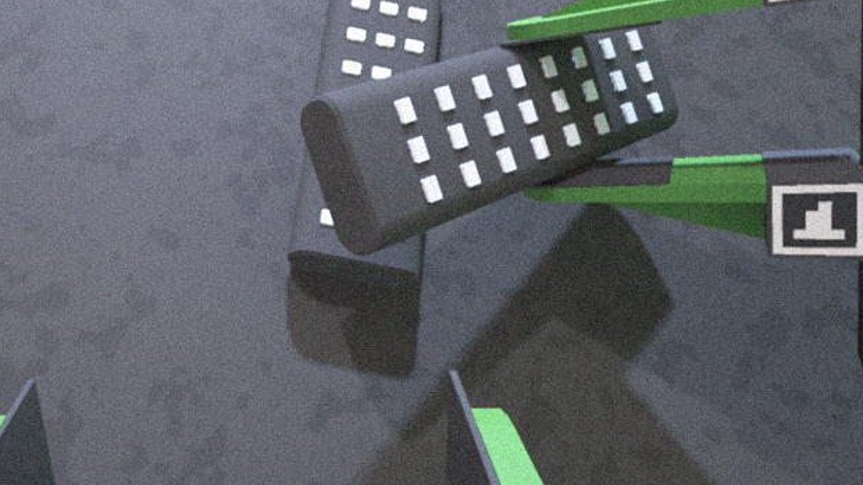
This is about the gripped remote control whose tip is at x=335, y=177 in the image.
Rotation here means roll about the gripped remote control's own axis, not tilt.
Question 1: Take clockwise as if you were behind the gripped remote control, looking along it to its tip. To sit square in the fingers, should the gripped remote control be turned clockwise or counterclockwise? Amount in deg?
counterclockwise, 15.1 deg
